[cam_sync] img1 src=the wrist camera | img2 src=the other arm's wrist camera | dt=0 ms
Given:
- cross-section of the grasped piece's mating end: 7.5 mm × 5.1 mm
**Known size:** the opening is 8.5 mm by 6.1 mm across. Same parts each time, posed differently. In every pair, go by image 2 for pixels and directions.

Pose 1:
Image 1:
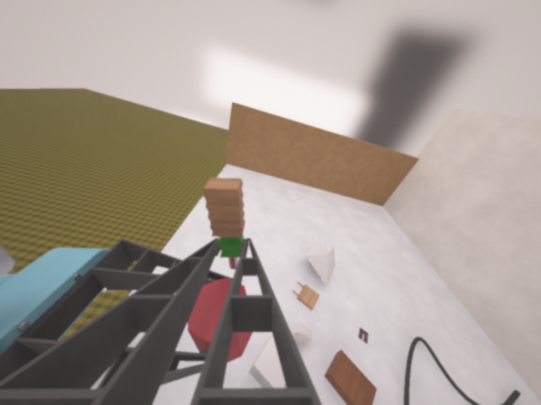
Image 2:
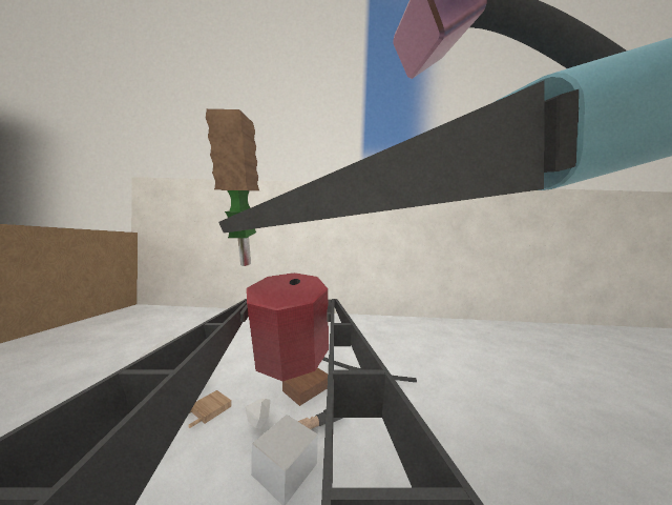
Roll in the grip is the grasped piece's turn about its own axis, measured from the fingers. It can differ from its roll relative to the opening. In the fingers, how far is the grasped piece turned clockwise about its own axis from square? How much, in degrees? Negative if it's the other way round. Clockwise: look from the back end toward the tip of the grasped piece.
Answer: 0
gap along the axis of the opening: 10.5 mm

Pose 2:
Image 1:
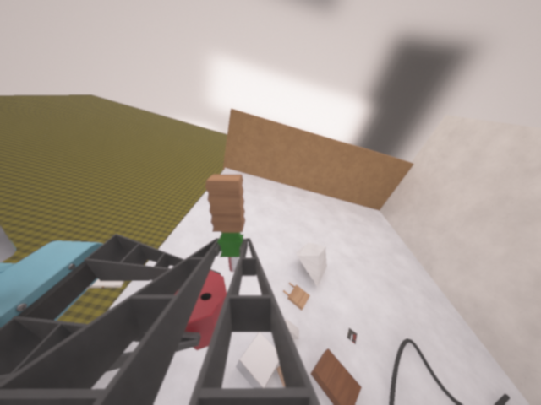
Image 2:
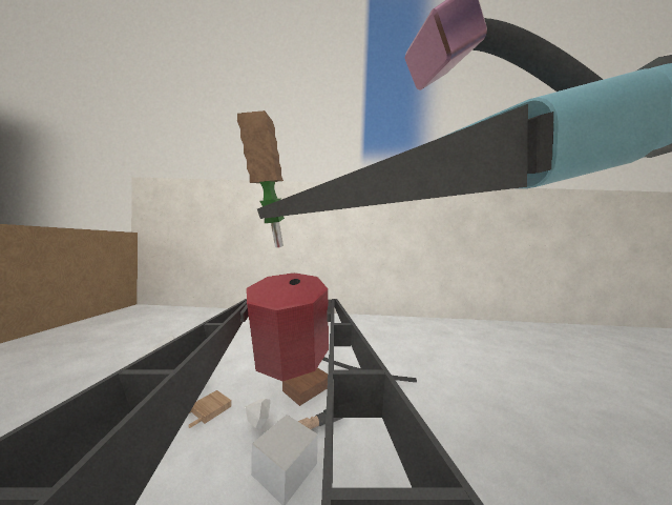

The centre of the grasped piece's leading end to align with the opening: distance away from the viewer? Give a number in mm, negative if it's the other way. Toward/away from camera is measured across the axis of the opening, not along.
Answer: -21.9

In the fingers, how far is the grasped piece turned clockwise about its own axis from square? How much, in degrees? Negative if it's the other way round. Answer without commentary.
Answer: 0
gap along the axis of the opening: 15.2 mm

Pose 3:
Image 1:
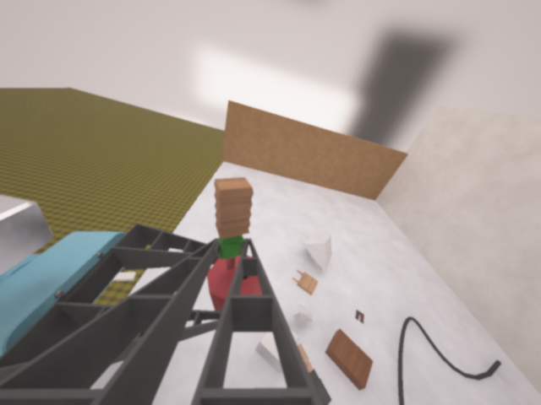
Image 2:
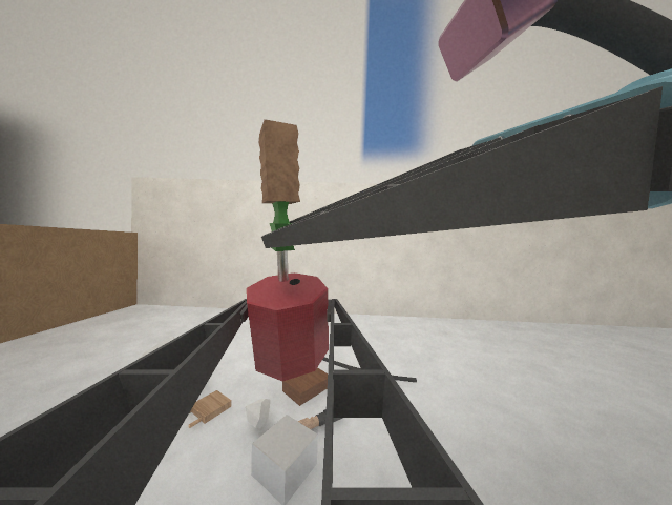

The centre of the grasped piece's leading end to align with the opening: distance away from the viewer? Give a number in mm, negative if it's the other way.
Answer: 8.3

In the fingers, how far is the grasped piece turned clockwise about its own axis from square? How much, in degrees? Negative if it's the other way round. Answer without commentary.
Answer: -25
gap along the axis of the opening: 5.2 mm

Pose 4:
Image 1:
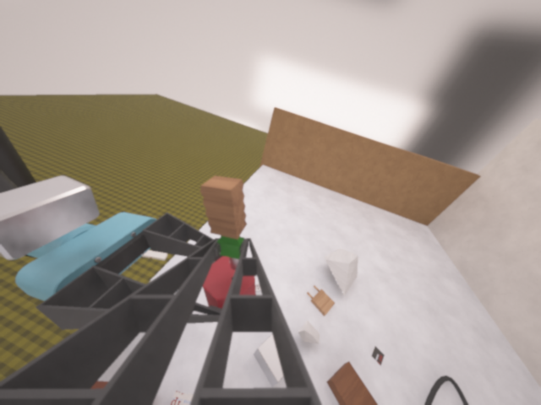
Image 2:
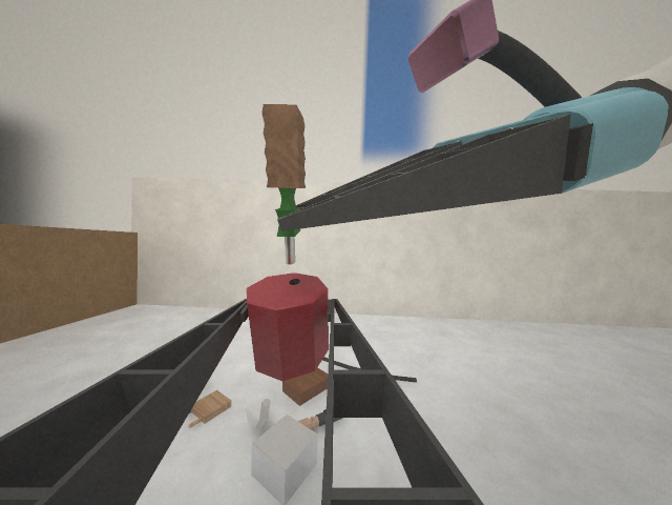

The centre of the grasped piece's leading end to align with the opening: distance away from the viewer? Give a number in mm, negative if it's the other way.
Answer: 0.5

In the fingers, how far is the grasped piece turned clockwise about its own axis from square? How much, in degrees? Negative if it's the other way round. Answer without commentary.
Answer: 16
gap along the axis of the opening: 11.7 mm

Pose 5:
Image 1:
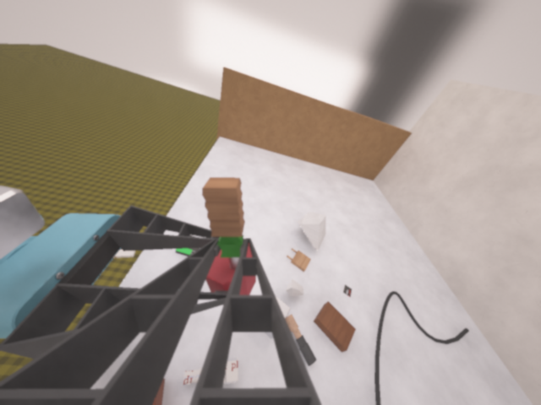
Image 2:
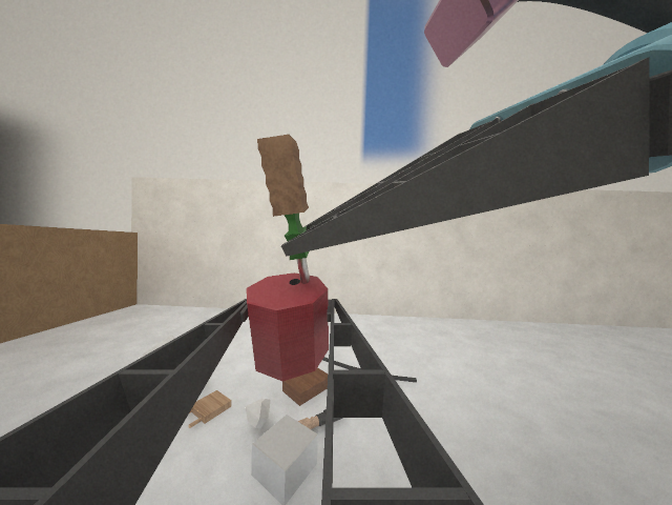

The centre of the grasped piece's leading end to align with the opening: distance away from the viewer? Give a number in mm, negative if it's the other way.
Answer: 1.2

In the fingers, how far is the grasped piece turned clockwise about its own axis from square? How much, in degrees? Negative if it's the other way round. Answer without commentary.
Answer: 0
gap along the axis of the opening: 0.5 mm
